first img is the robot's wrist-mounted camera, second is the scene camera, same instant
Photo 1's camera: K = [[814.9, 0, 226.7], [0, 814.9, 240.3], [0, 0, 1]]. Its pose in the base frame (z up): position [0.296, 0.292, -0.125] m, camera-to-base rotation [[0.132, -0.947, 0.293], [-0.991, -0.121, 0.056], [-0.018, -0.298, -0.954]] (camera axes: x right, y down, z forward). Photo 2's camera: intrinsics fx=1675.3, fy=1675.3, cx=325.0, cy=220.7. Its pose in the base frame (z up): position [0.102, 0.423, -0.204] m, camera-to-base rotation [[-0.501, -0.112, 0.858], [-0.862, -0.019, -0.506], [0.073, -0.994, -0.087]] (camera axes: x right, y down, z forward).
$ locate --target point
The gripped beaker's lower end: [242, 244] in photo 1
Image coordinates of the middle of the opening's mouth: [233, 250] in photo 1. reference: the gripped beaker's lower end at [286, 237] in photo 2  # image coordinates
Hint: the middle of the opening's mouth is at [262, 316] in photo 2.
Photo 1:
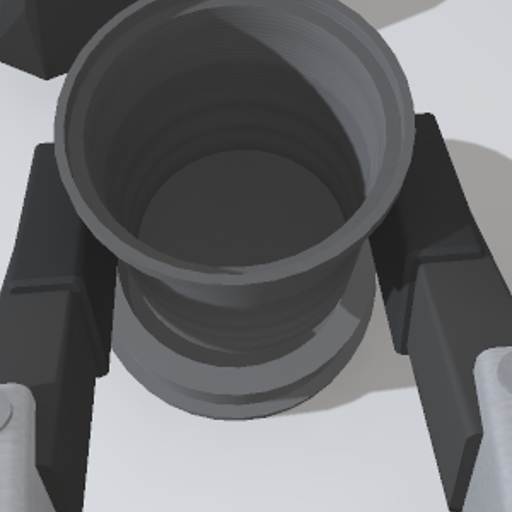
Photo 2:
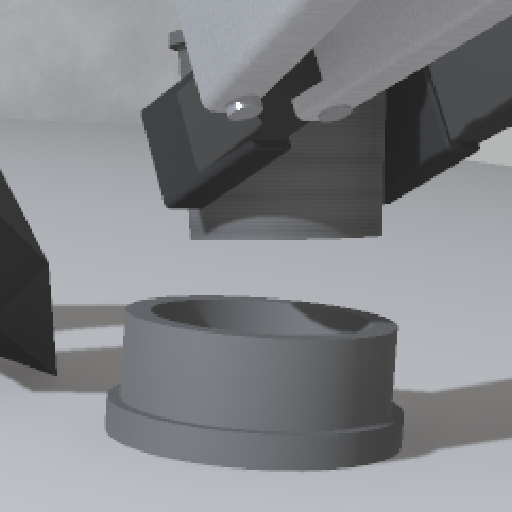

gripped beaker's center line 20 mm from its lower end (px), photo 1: [236, 172]
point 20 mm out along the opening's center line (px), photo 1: [231, 205]
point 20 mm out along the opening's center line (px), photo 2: [271, 189]
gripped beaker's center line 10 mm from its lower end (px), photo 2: [285, 172]
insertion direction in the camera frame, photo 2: [-0.07, 0.99, 0.09]
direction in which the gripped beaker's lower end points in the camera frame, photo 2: [0.02, 1.00, 0.02]
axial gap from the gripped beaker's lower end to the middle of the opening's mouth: 12.8 mm
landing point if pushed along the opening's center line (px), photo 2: [280, 318]
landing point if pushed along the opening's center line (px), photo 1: [242, 269]

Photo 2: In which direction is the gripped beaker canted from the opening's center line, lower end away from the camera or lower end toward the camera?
toward

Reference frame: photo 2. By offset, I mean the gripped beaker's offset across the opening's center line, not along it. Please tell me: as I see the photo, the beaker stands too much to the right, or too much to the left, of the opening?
Too much to the right

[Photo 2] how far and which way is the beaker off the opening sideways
2.9 mm right

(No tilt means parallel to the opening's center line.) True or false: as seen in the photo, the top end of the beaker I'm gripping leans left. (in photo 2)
True

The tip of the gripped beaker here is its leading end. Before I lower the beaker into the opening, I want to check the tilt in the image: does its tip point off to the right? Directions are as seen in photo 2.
Yes

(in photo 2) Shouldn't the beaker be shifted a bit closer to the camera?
No

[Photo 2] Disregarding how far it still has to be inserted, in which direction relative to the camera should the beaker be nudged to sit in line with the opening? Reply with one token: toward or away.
away

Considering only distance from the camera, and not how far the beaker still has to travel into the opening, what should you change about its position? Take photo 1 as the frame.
Move it farther from the camera

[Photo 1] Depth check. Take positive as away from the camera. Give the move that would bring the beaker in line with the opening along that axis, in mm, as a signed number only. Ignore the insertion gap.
+3.0
